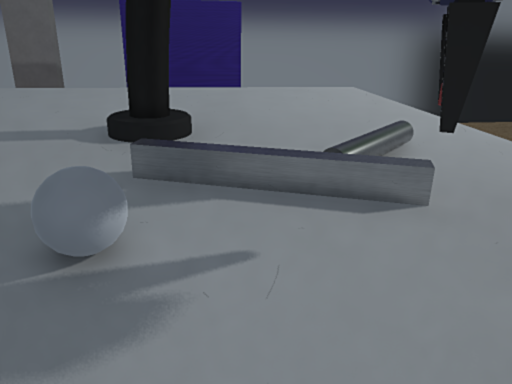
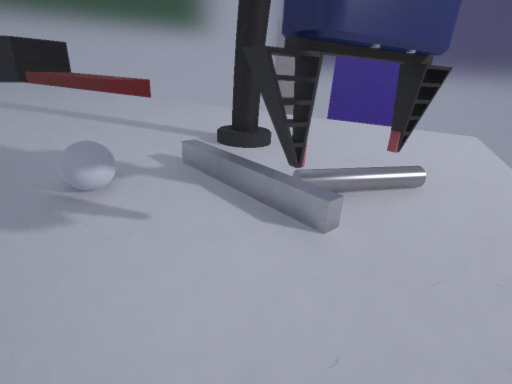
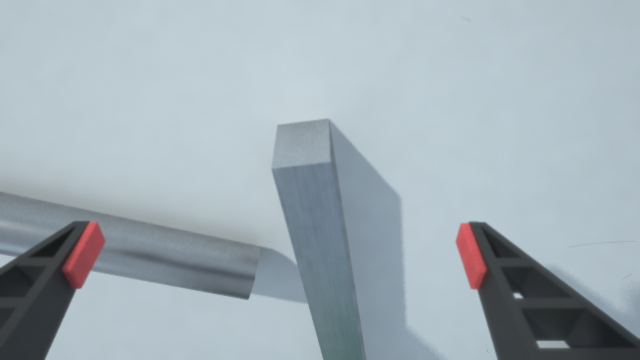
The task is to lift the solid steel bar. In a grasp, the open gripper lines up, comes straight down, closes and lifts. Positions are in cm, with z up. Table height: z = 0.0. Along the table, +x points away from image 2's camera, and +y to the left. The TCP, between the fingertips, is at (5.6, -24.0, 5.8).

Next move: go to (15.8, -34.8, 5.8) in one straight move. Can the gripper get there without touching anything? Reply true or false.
true
